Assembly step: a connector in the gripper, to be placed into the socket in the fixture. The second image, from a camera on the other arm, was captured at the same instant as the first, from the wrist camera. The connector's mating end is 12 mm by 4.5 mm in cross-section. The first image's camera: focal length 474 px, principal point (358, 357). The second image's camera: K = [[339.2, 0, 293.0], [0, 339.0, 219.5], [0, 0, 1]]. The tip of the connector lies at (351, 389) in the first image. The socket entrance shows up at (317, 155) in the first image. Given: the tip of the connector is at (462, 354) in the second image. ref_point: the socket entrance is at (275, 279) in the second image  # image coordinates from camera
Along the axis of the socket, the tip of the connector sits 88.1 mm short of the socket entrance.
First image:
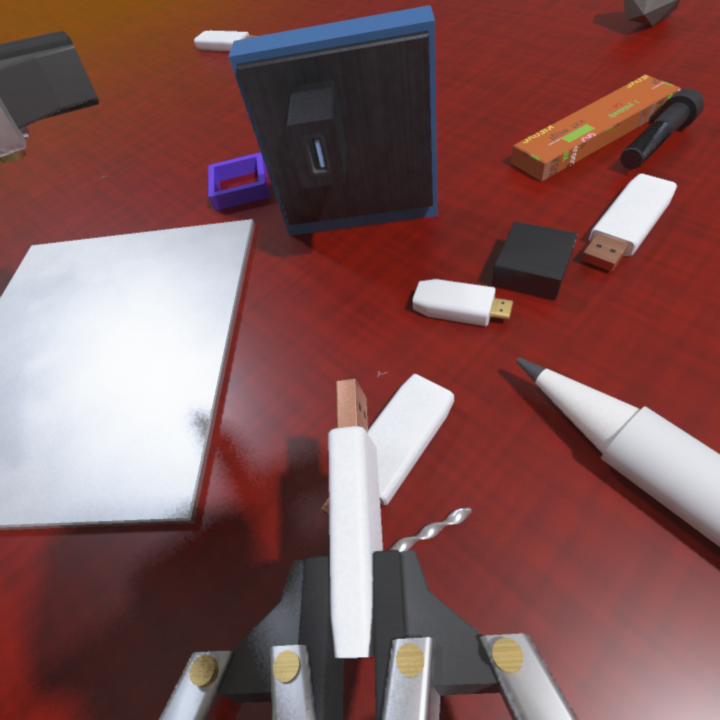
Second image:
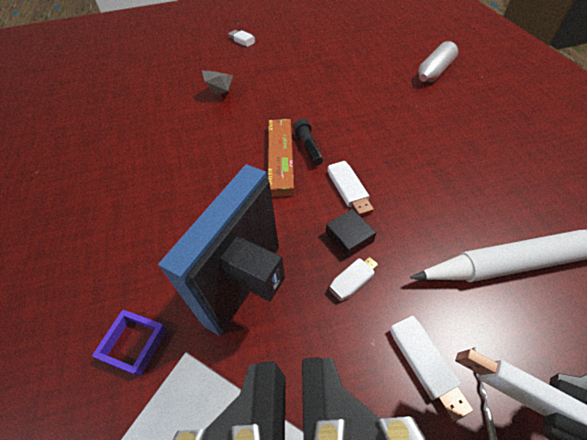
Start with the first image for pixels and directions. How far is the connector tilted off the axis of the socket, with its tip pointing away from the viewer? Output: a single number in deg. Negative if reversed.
-8

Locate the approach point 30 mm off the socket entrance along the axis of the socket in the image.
(314, 213)

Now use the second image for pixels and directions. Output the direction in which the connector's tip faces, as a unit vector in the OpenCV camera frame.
[-0.87, -0.45, 0.20]

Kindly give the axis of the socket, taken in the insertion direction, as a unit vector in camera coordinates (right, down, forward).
[-0.87, -0.36, 0.32]

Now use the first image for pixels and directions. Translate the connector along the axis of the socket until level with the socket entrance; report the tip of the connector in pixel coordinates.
(348, 170)

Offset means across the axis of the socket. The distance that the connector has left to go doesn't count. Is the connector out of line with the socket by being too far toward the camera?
No

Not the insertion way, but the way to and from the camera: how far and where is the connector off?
5.0 mm too far from the camera

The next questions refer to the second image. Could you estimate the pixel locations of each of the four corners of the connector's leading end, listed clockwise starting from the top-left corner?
(457, 352), (470, 348), (467, 358), (454, 361)

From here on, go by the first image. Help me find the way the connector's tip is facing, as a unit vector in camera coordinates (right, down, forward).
[-0.04, -0.89, 0.45]

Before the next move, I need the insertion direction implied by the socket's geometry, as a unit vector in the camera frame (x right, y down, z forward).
[-0.02, -0.81, 0.58]

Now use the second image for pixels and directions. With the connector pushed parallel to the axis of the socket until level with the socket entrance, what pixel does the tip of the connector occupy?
(286, 271)

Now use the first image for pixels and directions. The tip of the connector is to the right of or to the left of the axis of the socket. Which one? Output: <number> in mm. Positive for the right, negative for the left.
10.8

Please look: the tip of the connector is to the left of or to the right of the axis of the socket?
right

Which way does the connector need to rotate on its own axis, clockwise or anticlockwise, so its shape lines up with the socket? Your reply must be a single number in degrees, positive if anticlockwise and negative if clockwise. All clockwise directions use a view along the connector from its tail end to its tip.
-5

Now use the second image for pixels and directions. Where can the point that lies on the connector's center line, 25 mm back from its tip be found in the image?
(519, 386)

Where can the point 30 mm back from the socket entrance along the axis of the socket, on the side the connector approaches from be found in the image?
(331, 307)

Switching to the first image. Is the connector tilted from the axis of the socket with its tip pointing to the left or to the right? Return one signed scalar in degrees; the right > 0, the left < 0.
-2
